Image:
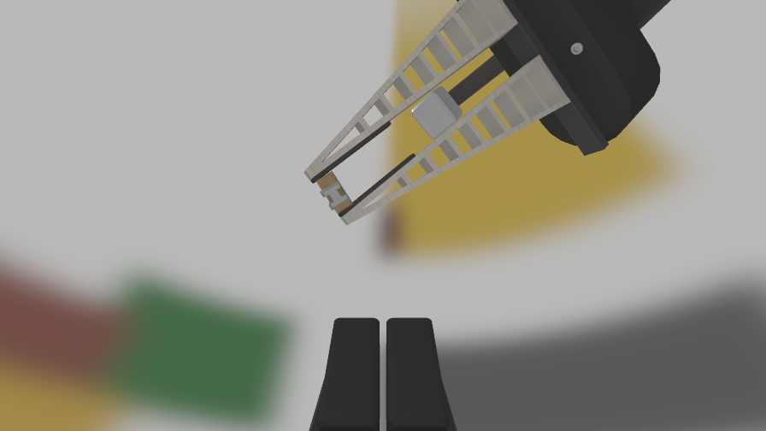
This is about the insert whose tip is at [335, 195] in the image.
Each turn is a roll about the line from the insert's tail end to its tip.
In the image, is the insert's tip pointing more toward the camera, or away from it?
Toward

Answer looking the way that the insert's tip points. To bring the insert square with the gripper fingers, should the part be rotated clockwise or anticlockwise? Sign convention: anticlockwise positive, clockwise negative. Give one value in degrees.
-6

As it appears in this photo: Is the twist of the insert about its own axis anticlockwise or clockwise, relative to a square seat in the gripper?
Clockwise

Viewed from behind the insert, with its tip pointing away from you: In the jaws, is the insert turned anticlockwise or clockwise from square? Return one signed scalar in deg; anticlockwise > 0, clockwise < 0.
6
